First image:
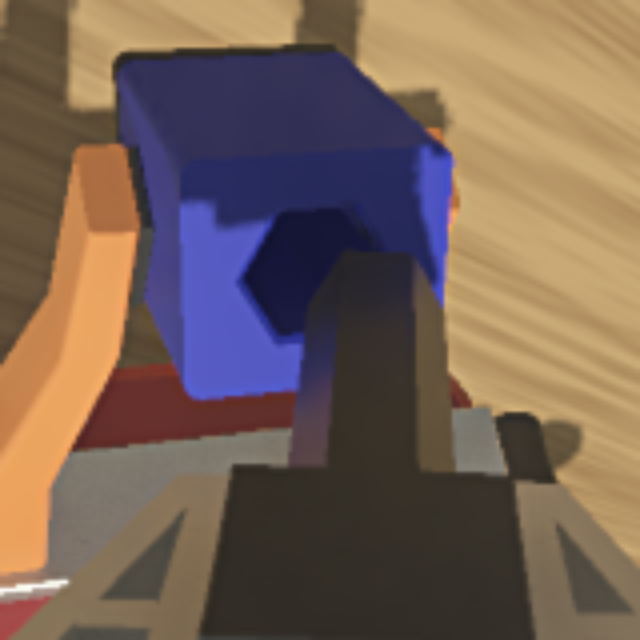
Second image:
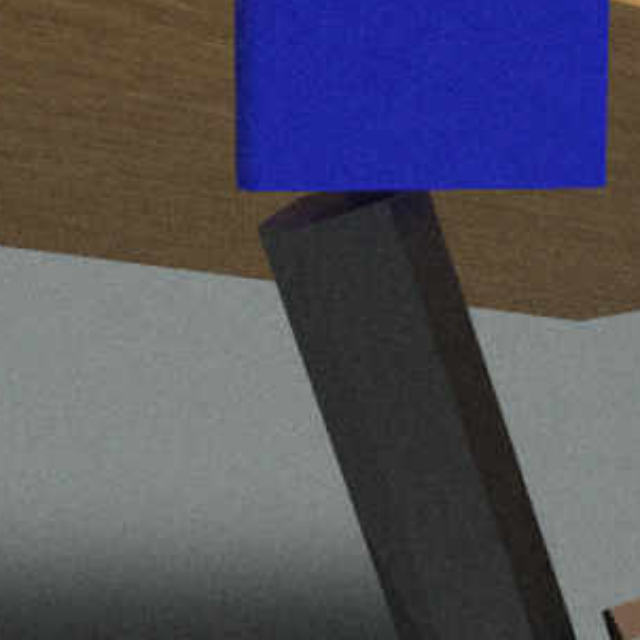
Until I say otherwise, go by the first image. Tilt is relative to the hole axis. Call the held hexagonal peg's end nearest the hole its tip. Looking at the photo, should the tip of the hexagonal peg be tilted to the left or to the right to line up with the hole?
To the left.
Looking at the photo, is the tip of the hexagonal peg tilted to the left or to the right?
To the right.
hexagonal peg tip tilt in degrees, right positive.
18
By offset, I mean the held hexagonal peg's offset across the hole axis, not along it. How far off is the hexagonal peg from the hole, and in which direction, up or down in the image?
3.2 mm down
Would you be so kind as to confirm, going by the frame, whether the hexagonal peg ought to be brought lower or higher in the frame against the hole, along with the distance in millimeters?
Higher, 3.2 mm
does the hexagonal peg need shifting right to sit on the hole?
no
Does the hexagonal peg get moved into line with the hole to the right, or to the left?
left
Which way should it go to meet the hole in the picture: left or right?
Left
